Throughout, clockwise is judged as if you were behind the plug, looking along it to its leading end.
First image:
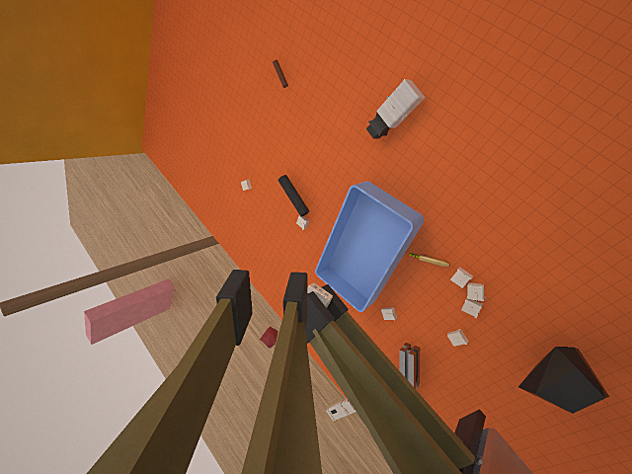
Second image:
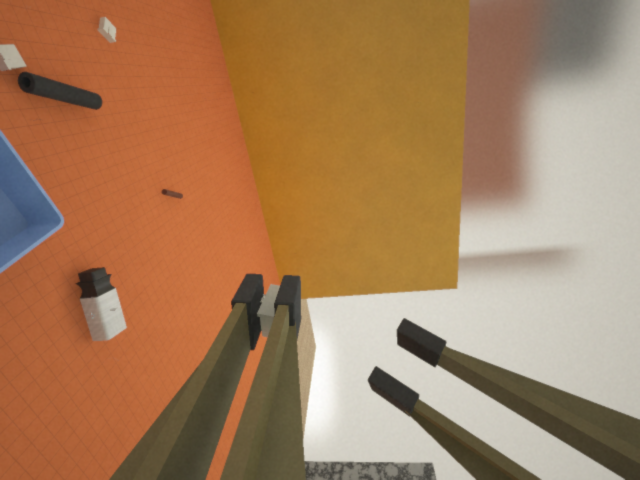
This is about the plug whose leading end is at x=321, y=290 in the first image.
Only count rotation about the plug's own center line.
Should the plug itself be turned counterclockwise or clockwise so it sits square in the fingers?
Counterclockwise
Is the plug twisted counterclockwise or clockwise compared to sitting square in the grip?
Clockwise
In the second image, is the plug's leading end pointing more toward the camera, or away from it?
Away
